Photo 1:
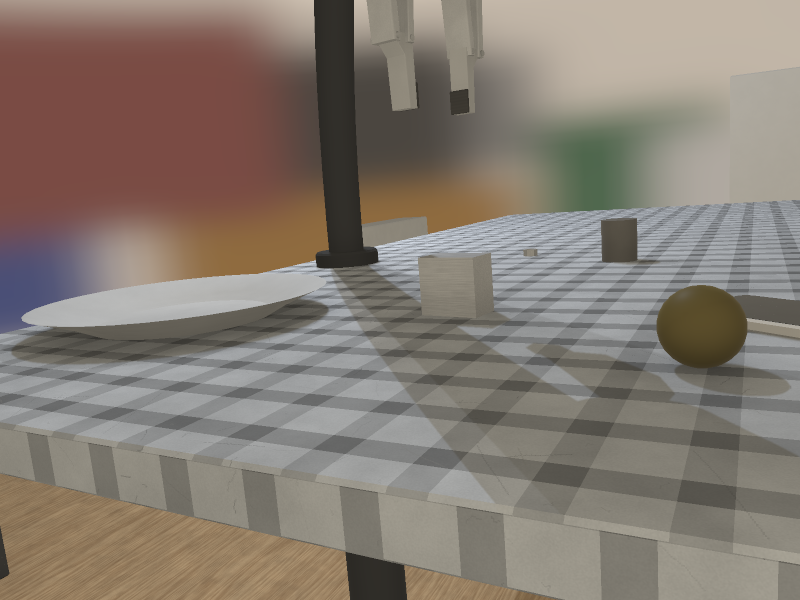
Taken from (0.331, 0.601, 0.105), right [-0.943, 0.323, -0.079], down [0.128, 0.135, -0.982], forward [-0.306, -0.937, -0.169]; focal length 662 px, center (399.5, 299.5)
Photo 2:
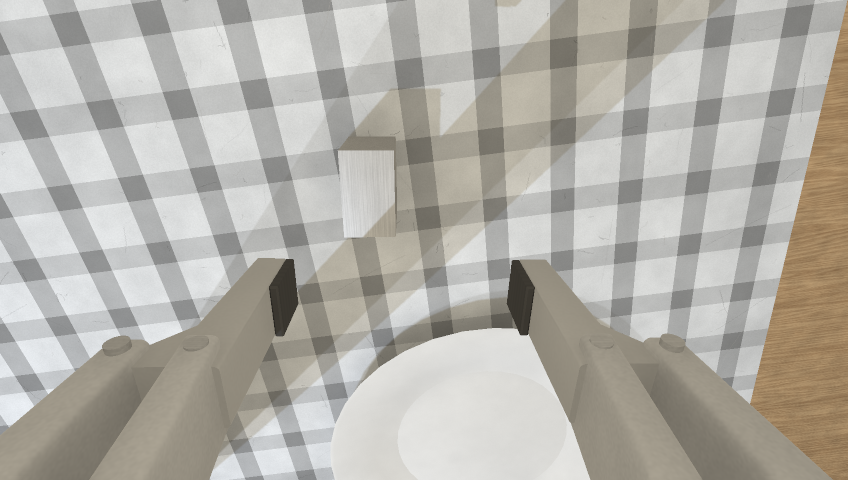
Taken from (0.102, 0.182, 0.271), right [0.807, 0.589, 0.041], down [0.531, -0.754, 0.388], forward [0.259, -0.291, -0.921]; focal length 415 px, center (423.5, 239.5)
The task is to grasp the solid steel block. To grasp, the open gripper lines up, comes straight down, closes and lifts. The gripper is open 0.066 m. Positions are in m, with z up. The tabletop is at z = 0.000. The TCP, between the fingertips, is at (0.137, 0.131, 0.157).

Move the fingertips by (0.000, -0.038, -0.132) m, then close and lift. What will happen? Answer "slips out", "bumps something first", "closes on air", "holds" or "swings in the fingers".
holds
